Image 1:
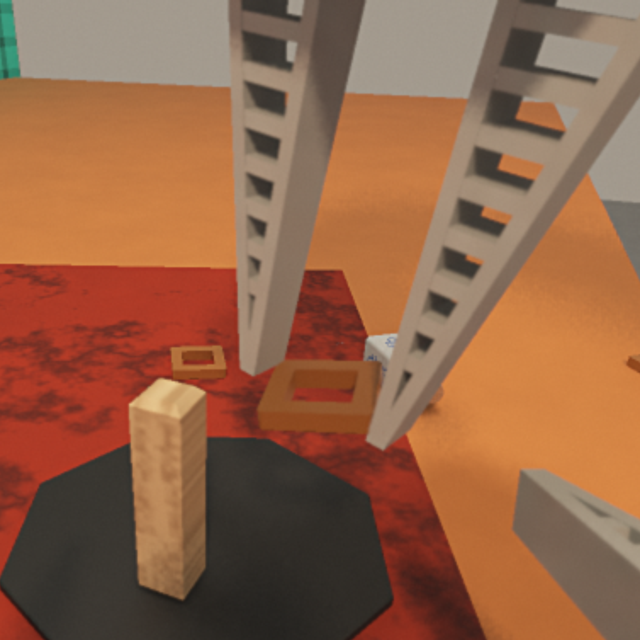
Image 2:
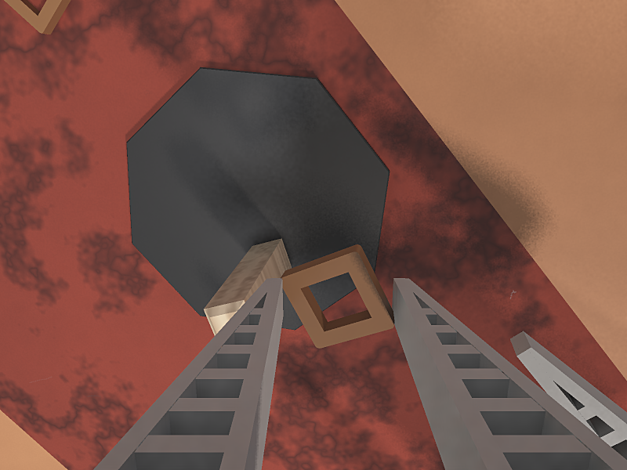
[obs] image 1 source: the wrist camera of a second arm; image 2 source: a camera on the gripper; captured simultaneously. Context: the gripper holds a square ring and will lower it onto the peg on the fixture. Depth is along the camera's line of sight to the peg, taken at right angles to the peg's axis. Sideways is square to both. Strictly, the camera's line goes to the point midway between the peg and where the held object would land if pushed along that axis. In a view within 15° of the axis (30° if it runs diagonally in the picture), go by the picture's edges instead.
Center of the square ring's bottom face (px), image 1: [322, 404]
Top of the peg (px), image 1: [167, 390]
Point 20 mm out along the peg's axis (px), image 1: [165, 304]
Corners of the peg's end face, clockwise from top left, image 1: [140, 395], [160, 378], [194, 386], [176, 403]
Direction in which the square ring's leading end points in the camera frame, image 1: [0.13, 0.87, 0.48]
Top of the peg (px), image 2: [229, 327]
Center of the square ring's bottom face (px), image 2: [339, 293]
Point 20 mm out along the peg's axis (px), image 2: [202, 371]
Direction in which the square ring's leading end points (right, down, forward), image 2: [0.24, -0.38, 0.89]
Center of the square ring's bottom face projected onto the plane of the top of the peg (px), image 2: [340, 288]
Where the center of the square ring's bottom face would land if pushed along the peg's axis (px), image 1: [321, 416]

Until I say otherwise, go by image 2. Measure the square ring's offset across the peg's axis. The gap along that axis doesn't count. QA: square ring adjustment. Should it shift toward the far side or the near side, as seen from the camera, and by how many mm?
Far side, 24 mm

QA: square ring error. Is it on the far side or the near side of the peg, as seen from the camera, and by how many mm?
Near side, 24 mm

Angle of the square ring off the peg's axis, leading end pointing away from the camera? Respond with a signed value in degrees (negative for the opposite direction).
-7

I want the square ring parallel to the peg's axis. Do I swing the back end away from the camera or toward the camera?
Toward

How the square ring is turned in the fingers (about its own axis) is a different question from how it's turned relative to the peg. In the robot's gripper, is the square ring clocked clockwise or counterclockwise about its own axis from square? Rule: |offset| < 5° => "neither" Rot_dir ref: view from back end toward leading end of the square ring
Counterclockwise

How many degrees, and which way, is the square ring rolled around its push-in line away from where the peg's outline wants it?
9° counterclockwise.

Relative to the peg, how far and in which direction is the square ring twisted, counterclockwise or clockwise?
It's twisted 9° counterclockwise.

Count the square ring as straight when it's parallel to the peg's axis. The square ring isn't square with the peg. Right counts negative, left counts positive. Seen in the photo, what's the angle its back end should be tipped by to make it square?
-4°

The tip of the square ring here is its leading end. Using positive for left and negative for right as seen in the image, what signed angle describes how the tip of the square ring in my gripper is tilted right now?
-4°

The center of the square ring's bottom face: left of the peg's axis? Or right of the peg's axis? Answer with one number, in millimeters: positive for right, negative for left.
24

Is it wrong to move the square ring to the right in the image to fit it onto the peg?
Yes
